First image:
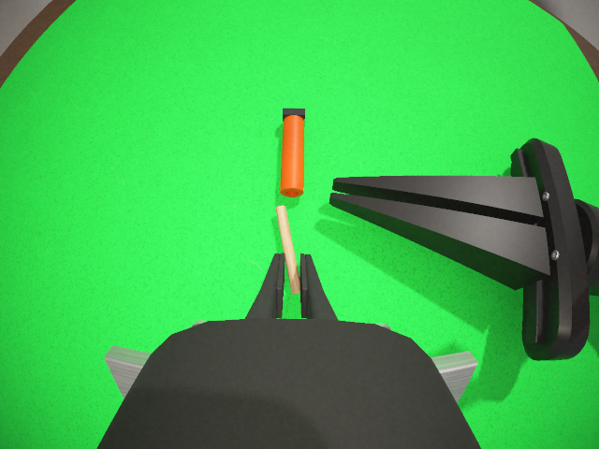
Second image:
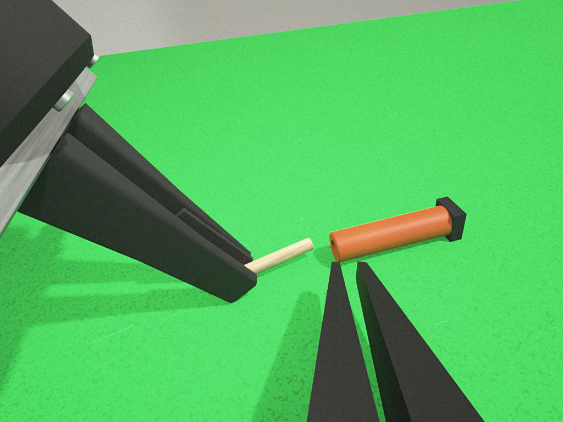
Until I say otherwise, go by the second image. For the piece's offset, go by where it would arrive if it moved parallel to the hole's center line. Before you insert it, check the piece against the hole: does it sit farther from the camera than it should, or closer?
Farther

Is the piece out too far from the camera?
Yes

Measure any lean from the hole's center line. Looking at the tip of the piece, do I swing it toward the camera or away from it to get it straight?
Toward

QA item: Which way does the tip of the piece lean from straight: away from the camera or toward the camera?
The tip leans 8° away from the camera.

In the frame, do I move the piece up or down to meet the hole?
down

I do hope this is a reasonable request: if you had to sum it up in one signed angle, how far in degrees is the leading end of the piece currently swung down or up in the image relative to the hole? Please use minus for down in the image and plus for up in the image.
+9°

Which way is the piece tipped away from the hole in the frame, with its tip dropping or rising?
rising
